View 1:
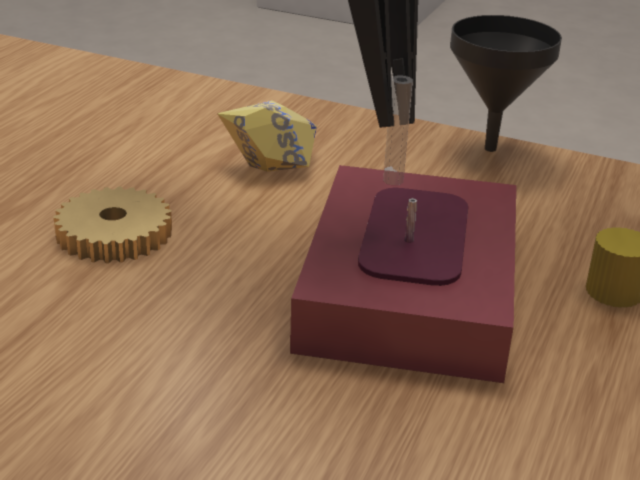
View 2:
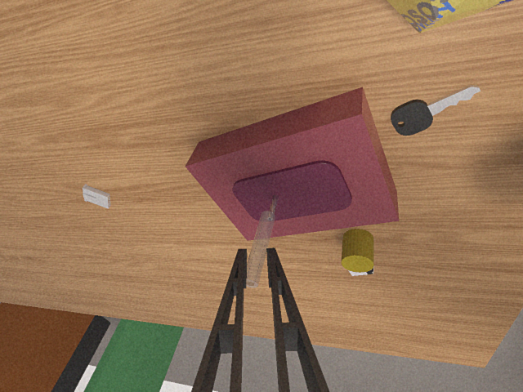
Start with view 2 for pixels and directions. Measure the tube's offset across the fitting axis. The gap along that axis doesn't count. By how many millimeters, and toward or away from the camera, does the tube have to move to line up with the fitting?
10.6 mm away from the camera.
